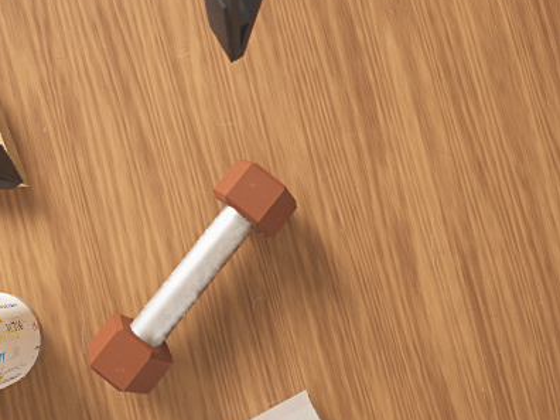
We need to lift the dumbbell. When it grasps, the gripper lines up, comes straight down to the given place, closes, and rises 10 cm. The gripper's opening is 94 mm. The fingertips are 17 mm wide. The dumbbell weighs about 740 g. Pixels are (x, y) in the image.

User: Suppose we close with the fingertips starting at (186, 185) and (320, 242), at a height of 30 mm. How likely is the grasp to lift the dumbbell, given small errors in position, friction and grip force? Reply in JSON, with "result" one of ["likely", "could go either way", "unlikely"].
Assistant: {"result": "unlikely"}
